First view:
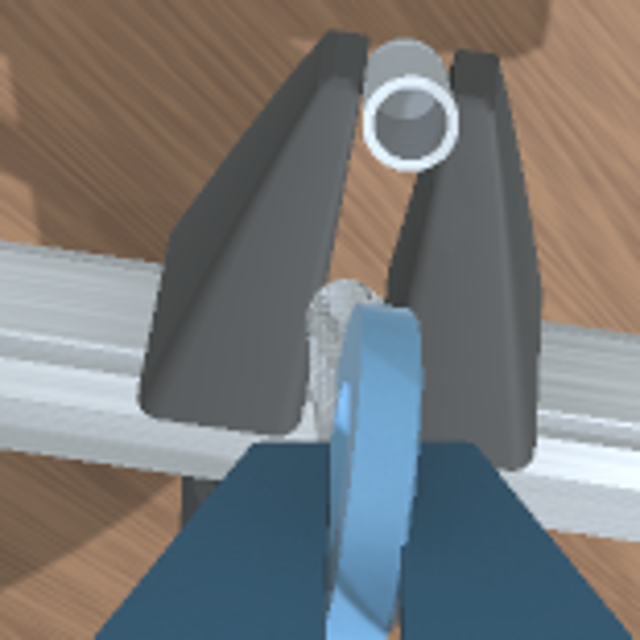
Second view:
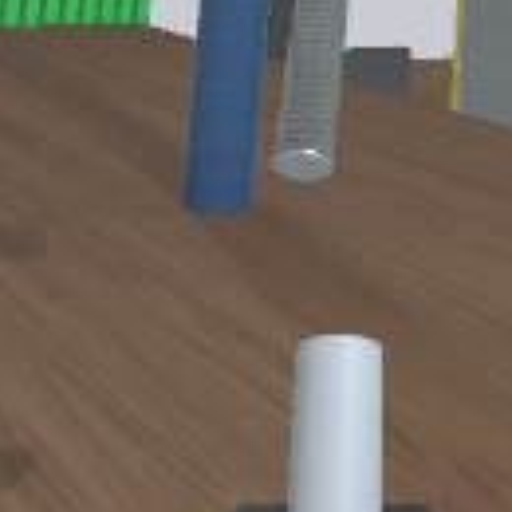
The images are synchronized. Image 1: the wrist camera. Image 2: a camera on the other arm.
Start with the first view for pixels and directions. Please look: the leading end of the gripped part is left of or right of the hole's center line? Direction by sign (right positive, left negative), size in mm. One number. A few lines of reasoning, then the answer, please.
Tip at (344,314), hole at (410,123)
Gap along the axis ≈ 15.5 mm
Pushed straight in, it lands at (346,270)
Its miss has a component of 64.2 px left
Scale that way ≈ 8.71 px/mm
Offset = 64.2 / 8.71 = 7.4 mm
=> -7.4
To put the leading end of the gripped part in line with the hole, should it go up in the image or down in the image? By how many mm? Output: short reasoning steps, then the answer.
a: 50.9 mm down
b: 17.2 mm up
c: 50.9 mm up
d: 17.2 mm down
Tip at (344,314), hole at (410,123)
Gap along the axis ≈ 15.5 mm
Pushed straight in, it lands at (346,270)
Its miss has a component of 146.6 px down in the image
Scale that way ≈ 8.52 px/mm
Offset = 146.6 / 8.52 = 17.2 mm
=> b
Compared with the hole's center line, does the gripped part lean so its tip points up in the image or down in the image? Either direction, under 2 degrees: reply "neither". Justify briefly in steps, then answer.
Tip at (344,314)
50 mm back along its center line: (371,520)
If it were straight, that would be at (337,528)
The difference has a component of 7.7 px up in the image
At about 12.75 px/mm, that's 7.7 / 12.75 = 0.6 mm
Its back end leans asin(0.6 / 50) = 1° that way, so its tip points down in the image
=> neither
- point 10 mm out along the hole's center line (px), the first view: (413,143)
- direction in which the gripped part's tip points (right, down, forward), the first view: [-0.05, -0.06, 1.00]
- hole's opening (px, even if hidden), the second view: (339,349)
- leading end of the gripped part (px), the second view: (302,167)
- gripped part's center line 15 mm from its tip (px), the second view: (314,62)
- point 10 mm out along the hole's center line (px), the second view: (342,267)
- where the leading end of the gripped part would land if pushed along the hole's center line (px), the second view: (293,299)
